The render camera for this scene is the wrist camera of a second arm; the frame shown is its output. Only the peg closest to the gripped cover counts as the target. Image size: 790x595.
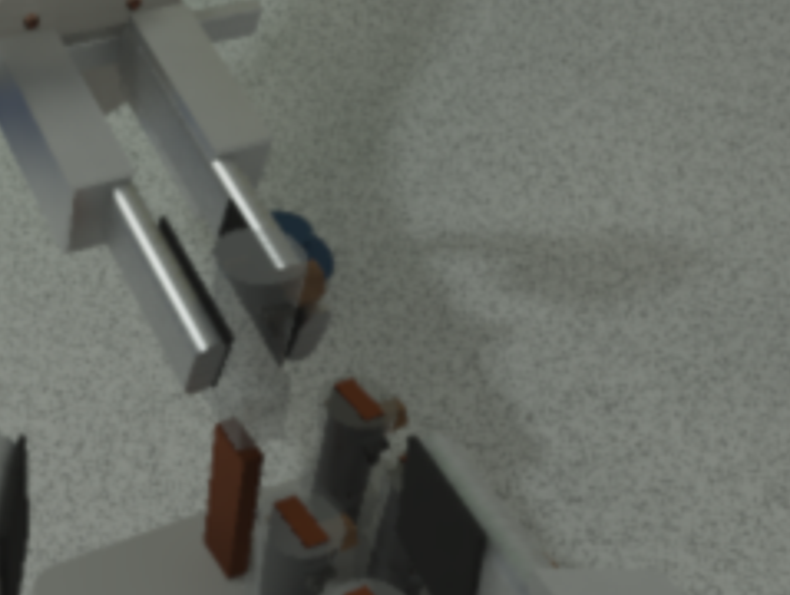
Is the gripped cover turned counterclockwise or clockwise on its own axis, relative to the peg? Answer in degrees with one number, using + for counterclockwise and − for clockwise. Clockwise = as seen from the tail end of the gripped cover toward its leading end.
-4.2

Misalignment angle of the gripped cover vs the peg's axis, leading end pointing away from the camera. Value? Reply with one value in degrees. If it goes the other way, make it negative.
0.0

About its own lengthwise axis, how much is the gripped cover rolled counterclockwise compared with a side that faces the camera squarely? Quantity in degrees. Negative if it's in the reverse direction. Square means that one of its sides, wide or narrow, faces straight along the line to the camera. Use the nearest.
29.7
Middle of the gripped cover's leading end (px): [241, 416]
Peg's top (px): [239, 438]
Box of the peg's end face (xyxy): [214, 416, 265, 462]
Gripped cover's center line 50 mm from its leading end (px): [257, 273]
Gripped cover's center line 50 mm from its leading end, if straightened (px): [259, 273]
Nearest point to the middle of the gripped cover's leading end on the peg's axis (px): [242, 416]
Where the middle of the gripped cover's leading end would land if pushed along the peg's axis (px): [239, 439]
